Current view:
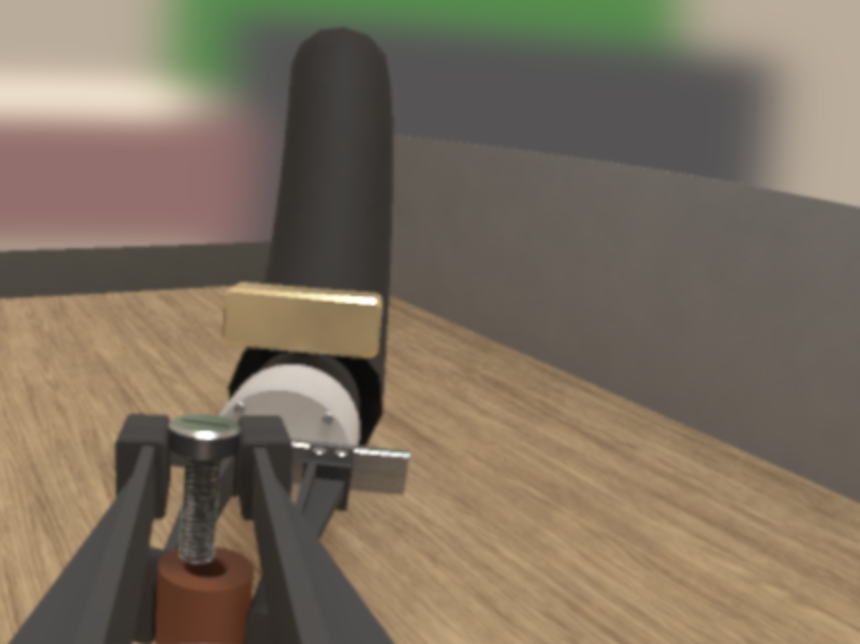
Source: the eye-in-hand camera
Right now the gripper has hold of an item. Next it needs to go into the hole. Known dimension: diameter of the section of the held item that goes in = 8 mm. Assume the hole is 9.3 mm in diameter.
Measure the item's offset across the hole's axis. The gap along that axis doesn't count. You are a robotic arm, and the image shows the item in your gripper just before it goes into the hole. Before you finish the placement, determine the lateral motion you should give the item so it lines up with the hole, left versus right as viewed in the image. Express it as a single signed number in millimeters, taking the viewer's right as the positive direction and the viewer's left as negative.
+2.4 mm
